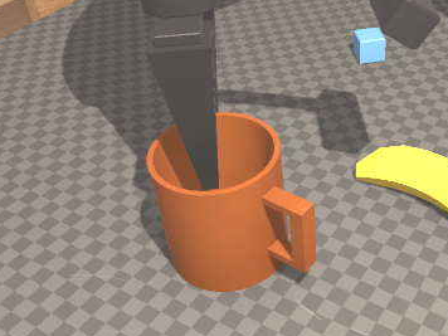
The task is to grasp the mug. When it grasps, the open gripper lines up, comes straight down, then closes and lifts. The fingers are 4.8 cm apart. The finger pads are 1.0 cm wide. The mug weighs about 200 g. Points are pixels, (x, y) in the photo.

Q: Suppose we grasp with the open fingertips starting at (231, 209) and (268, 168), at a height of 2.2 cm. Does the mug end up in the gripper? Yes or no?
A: Yes
